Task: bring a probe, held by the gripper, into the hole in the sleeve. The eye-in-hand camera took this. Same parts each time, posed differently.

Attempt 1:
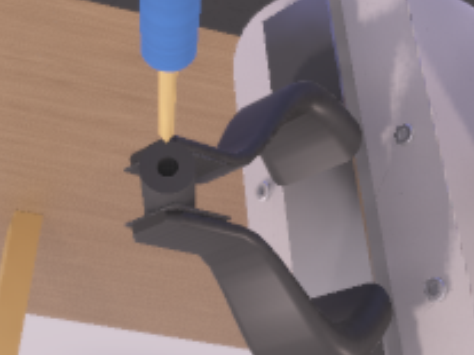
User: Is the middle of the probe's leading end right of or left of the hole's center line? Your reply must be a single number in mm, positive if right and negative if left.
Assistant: 0.0
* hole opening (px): (167, 166)
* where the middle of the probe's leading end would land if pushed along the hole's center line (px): (167, 160)
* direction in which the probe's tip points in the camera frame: [-0.01, 0.52, 0.85]

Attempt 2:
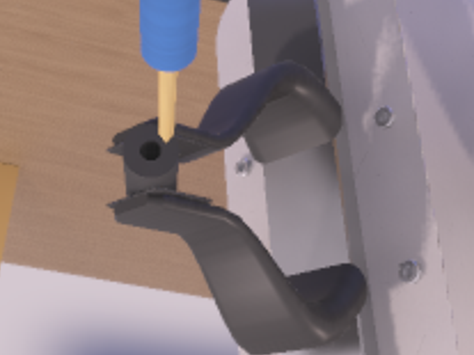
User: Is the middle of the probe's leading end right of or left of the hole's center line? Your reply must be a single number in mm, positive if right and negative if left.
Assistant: 2.7
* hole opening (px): (150, 150)
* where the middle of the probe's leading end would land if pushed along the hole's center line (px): (165, 155)
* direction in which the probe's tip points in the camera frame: [-0.01, 0.52, 0.85]

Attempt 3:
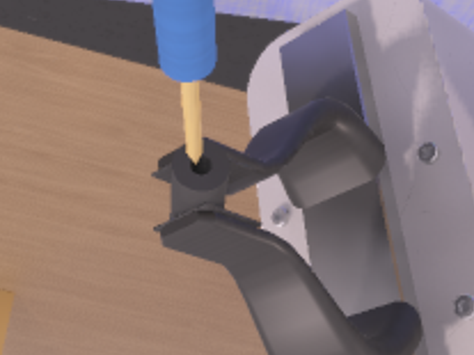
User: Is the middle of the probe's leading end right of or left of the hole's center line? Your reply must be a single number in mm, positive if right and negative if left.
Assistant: -1.0
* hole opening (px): (201, 164)
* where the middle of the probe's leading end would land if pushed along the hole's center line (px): (194, 176)
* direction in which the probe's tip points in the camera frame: [0.07, 0.58, 0.81]

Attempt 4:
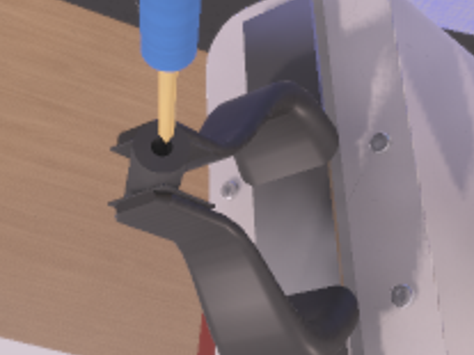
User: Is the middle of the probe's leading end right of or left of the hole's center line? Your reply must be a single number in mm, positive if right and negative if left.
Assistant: 0.5
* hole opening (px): (161, 146)
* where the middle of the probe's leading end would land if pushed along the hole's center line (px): (163, 151)
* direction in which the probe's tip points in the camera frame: [-0.01, 0.52, 0.85]

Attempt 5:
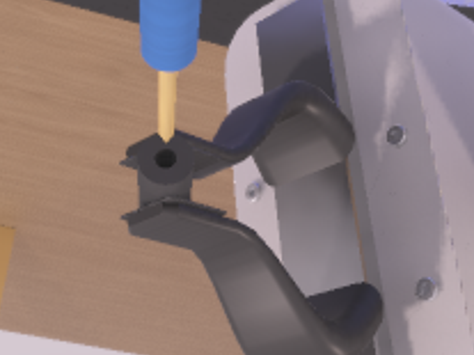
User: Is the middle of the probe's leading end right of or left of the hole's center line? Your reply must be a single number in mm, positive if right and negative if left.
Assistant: 0.0
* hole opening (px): (165, 158)
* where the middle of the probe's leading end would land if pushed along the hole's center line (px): (165, 158)
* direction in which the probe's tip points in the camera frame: [-0.01, 0.52, 0.85]
